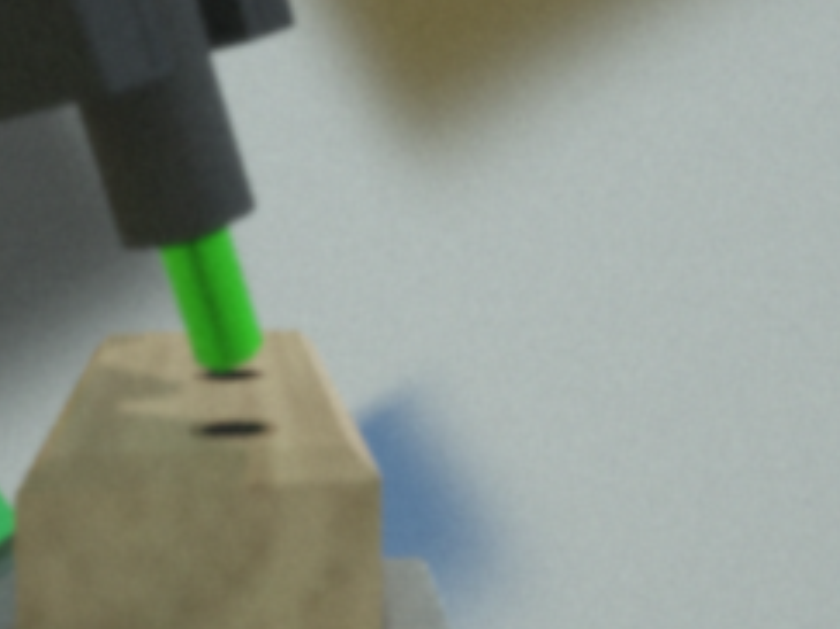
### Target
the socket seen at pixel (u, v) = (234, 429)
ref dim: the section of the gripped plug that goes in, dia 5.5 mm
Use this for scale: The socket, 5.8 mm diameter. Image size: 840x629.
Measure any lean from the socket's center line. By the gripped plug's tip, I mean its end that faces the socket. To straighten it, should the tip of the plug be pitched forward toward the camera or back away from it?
The tip should be pitched forward toward the camera.

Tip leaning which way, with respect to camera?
Away from the camera.

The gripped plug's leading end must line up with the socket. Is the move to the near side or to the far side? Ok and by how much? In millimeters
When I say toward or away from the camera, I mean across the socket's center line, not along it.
8.0 mm to the far side

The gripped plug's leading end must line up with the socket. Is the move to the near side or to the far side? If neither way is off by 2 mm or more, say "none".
Far side

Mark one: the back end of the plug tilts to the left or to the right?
left

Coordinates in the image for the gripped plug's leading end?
[232, 360]

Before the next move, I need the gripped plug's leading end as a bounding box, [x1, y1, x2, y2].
[208, 350, 256, 371]

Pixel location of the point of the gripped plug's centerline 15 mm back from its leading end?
[174, 175]

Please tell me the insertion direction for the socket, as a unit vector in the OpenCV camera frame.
[0.00, 1.00, 0.04]

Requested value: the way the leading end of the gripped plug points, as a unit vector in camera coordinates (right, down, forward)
[0.26, 0.95, 0.19]

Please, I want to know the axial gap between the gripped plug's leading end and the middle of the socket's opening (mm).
7.3

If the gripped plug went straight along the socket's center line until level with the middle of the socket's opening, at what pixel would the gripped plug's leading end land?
[233, 455]
